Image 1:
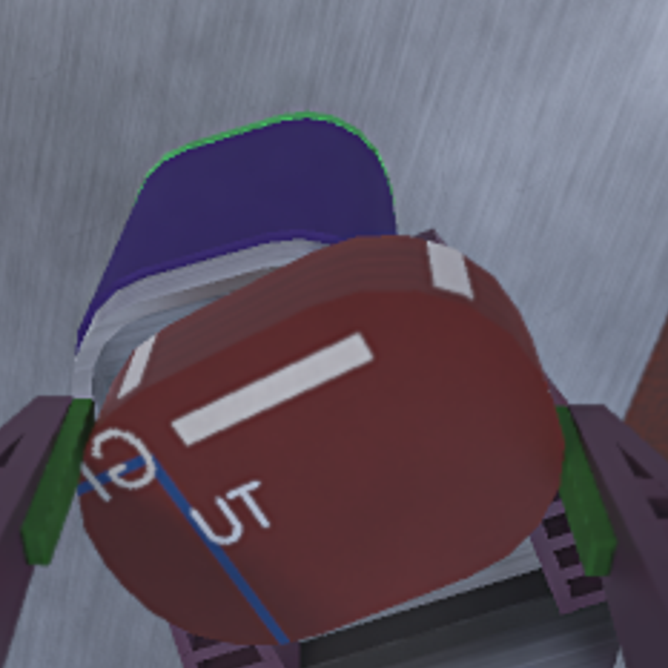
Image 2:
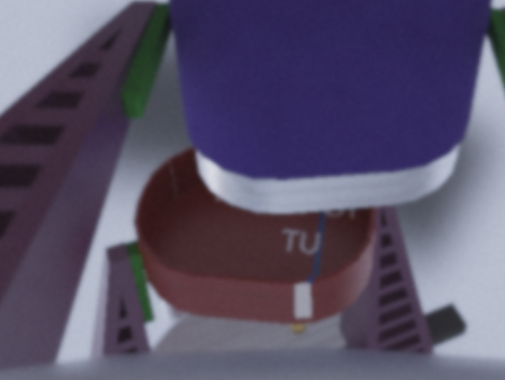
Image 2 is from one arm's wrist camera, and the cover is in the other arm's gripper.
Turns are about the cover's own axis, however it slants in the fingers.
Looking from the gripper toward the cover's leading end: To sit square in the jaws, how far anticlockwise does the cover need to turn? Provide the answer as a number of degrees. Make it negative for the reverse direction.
-29
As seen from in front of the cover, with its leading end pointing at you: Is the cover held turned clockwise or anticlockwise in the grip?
clockwise
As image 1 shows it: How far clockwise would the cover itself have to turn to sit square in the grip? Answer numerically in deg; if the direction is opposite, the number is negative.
29
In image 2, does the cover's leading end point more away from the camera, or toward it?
toward
